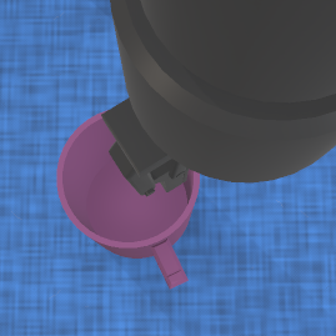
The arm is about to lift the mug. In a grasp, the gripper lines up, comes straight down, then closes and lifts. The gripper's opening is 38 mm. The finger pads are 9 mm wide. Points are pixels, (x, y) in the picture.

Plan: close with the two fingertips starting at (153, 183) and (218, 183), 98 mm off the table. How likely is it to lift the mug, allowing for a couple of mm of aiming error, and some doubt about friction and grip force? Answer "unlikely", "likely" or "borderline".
borderline
